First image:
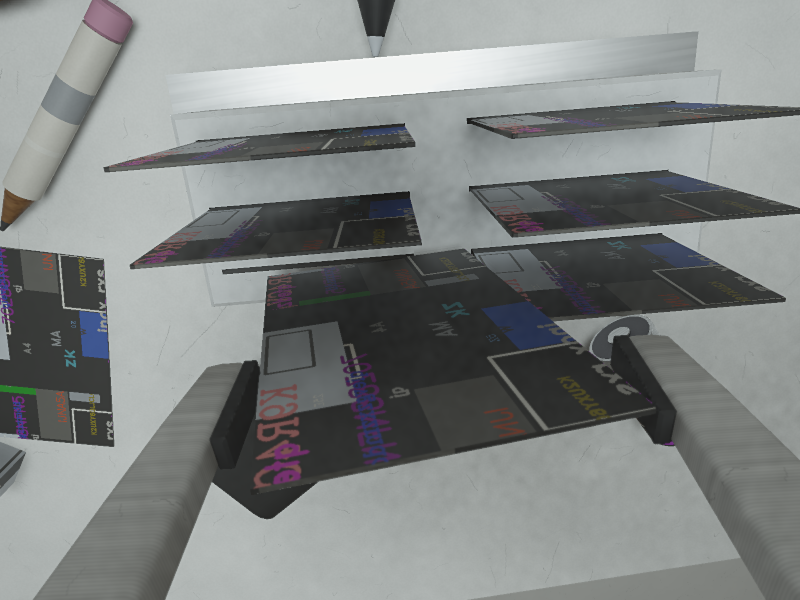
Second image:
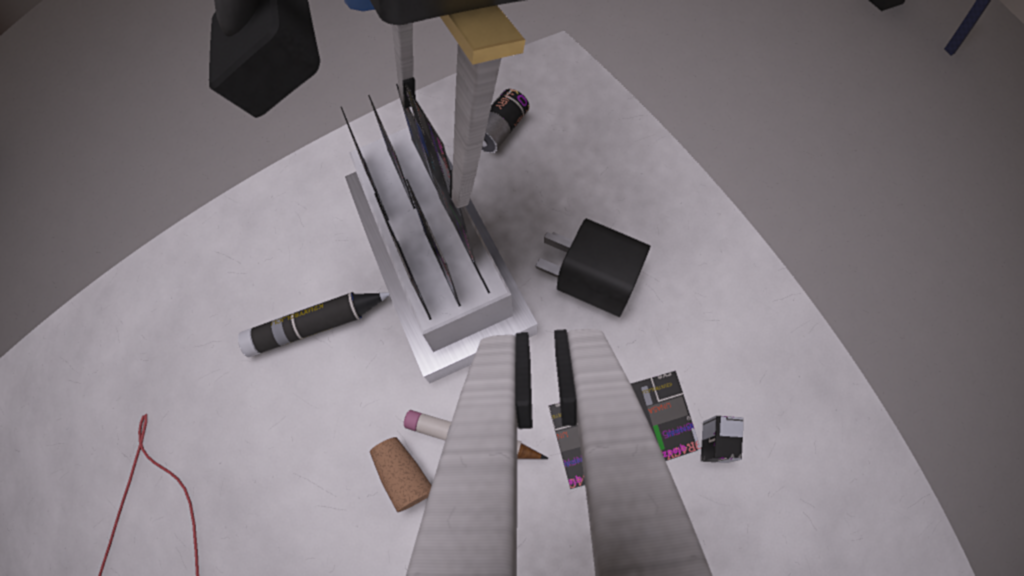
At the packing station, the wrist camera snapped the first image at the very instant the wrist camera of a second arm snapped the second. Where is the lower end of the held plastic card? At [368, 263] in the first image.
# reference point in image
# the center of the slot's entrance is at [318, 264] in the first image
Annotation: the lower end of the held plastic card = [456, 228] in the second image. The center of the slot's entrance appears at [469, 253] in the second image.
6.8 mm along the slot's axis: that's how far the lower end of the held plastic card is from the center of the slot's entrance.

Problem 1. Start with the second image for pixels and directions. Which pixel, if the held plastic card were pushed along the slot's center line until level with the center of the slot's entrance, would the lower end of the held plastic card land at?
[457, 234]
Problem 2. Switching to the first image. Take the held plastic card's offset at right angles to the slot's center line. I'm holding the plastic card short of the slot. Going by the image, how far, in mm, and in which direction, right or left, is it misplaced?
13.5 mm, right
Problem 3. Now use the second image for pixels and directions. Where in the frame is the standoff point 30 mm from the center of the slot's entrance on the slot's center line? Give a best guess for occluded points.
[463, 227]
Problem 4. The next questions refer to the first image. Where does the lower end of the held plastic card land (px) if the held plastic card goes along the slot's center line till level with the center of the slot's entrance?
[369, 256]
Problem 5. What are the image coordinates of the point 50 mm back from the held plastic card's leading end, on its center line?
[407, 336]
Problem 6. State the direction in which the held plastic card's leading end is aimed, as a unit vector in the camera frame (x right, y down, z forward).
[-0.20, -0.34, 0.92]
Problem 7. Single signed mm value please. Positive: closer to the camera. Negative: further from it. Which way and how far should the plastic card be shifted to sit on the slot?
-5.6
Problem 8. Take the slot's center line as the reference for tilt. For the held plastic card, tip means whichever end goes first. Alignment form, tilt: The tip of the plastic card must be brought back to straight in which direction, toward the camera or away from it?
The tip must be brought back 3° toward the camera.
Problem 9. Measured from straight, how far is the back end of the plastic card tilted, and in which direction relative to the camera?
3°, toward the camera
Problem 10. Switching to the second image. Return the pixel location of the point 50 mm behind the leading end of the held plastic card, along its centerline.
[438, 166]
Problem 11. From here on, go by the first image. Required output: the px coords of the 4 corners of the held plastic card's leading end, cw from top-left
[272, 275], [459, 248], [459, 252], [273, 278]
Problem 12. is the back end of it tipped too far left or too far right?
right
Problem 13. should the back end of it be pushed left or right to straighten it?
left
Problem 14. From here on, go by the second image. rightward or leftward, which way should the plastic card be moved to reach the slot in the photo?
rightward
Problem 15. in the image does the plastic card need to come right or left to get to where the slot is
right
